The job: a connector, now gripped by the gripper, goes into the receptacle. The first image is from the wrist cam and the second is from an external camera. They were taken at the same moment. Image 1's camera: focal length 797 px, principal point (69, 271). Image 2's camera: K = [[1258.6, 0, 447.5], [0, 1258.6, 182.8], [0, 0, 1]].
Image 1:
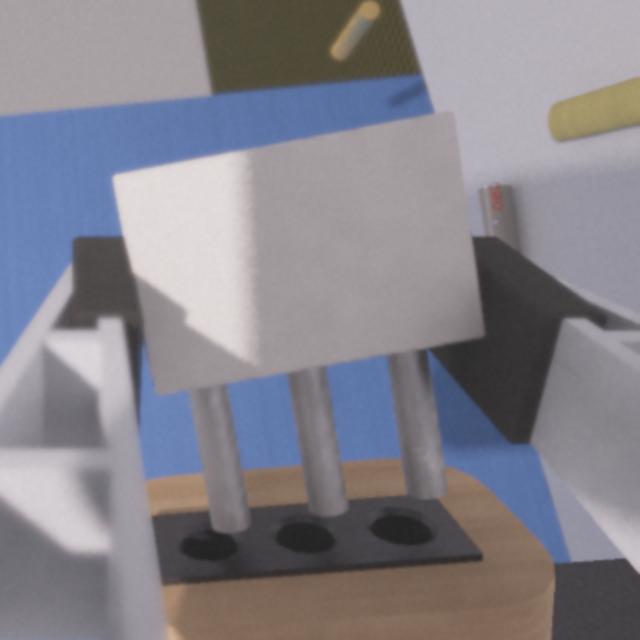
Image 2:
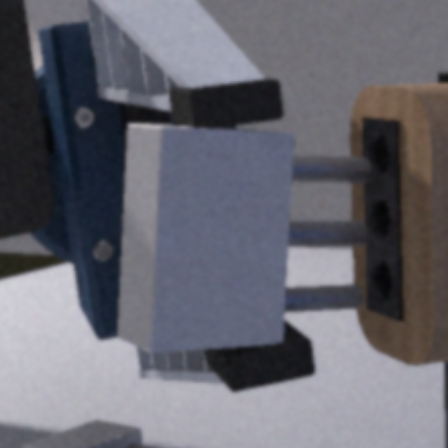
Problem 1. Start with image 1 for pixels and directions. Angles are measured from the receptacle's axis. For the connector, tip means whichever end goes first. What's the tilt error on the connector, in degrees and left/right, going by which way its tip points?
8° right
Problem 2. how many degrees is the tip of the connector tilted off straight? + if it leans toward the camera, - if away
+7°
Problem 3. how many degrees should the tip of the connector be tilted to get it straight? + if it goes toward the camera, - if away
-7°
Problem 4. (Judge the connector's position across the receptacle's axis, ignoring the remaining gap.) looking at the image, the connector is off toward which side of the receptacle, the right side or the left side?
the right side
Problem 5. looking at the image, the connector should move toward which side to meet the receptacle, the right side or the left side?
the left side
